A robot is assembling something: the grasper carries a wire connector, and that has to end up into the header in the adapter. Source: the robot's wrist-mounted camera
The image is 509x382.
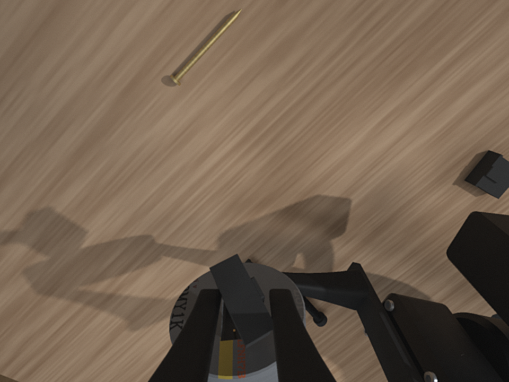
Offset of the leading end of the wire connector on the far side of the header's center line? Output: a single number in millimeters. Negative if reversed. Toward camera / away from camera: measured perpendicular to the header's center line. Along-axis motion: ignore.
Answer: -5.7
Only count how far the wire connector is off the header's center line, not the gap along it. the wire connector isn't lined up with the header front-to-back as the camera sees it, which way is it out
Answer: forward, toward the camera
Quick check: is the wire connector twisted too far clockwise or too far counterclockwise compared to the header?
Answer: counterclockwise
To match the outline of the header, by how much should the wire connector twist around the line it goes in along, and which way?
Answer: Clockwise, 24.7°.
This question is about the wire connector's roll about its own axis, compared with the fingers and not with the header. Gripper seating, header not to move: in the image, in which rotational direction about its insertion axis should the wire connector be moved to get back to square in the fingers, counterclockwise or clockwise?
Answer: Clockwise
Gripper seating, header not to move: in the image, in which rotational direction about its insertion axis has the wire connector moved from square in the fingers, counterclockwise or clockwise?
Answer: Counterclockwise
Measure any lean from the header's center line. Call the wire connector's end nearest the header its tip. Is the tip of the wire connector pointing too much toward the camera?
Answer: No
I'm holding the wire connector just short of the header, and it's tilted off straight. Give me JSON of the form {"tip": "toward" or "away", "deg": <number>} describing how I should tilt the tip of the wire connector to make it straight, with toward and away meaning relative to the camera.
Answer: {"tip": "toward", "deg": 29.9}
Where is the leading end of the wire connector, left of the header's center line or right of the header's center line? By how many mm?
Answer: Right, 3.1 mm
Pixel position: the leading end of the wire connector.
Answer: (242, 311)
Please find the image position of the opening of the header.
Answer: (233, 313)
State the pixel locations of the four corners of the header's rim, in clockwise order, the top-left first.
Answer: (223, 291), (245, 289), (246, 338), (220, 341)
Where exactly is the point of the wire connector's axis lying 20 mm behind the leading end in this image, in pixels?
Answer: (241, 298)
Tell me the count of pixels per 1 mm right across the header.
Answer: 2.8
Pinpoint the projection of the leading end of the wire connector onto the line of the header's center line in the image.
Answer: (231, 300)
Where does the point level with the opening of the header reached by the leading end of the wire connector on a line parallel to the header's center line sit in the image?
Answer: (244, 324)
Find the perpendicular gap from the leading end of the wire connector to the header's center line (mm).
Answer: 6.5 mm
